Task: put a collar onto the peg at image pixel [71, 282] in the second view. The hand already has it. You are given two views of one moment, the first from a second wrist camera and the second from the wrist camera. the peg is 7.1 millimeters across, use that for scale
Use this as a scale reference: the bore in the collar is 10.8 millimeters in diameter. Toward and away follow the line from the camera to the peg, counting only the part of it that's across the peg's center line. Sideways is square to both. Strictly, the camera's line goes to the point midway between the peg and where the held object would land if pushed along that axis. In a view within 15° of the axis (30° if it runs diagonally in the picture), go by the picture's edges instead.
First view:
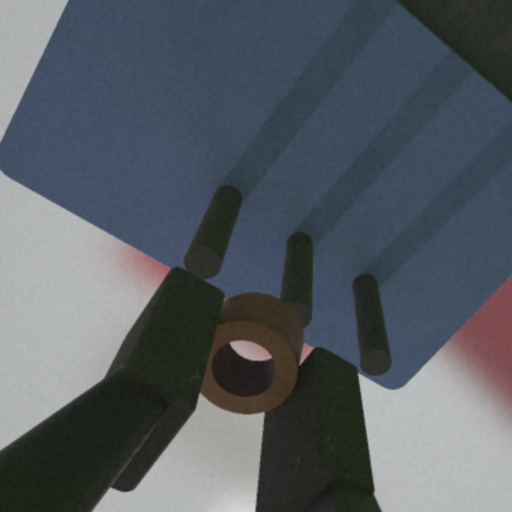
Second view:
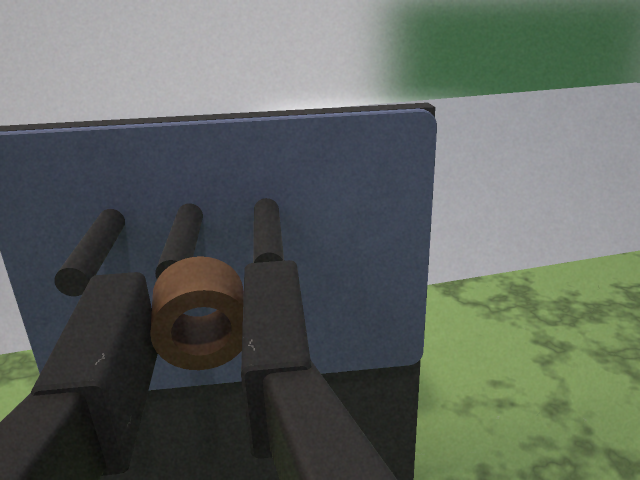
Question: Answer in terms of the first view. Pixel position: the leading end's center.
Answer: (256, 335)

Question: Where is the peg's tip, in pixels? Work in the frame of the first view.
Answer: (375, 363)

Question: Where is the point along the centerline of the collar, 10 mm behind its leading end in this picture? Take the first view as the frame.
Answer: (246, 362)

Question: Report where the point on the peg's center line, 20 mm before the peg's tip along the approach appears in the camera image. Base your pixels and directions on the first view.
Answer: (384, 426)

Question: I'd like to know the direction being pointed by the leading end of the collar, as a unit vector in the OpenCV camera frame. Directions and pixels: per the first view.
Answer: [-0.02, -0.38, 0.93]

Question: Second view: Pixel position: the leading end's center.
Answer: (198, 294)

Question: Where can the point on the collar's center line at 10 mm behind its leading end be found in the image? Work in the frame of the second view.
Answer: (201, 323)

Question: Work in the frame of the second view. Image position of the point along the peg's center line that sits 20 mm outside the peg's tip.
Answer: (37, 334)

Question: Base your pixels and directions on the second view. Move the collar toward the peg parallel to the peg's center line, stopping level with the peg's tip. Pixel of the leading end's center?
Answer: (204, 267)

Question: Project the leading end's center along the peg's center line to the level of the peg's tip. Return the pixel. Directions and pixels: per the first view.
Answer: (262, 302)

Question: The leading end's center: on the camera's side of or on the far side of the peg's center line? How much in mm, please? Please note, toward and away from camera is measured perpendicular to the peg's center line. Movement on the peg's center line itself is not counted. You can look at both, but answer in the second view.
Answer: Camera's side, 15.0 mm

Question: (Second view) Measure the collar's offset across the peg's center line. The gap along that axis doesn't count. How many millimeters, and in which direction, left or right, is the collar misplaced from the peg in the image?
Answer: 24.5 mm, right

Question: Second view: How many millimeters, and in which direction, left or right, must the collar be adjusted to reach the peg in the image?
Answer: 24.5 mm, left

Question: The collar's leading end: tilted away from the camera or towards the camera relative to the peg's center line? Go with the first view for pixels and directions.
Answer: Away
